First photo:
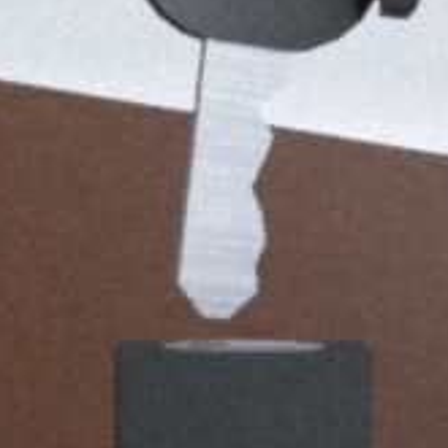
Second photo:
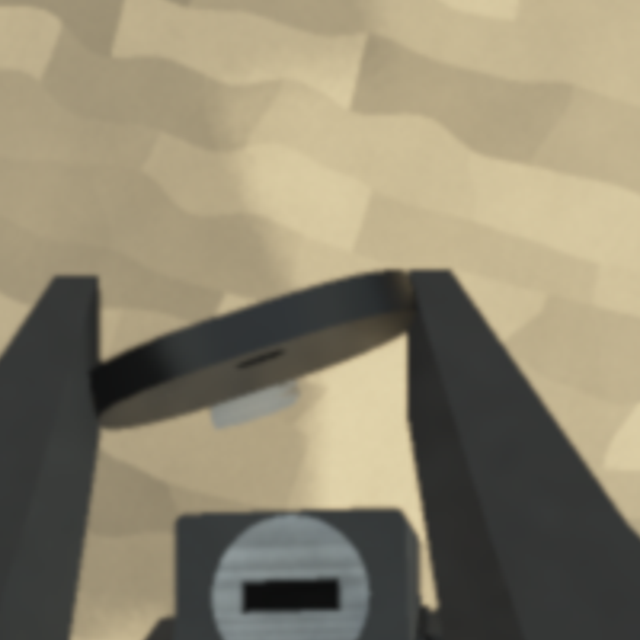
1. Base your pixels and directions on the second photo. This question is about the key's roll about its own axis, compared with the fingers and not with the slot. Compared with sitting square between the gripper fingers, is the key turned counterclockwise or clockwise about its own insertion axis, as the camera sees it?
Counterclockwise
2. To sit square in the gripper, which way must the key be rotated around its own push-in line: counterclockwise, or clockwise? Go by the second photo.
It must be rotated clockwise, by 17 degrees.
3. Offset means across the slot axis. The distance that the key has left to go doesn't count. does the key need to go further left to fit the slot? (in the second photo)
no
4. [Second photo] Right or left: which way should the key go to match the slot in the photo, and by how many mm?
Right, 3.4 mm
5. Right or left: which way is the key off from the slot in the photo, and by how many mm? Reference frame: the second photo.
Left, 3.4 mm
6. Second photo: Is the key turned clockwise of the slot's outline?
No.
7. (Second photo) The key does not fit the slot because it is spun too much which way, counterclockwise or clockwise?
counterclockwise
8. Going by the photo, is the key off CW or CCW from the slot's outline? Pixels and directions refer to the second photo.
It's off 17° CCW.
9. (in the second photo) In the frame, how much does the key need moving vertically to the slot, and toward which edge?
16.9 mm, toward the bottom edge
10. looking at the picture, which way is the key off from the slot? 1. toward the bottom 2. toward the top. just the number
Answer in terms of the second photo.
2
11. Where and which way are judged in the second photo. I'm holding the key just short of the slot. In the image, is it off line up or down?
up
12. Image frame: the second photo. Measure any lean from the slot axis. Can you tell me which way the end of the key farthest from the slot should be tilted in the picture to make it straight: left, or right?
Left
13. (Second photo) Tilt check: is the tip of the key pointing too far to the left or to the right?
left
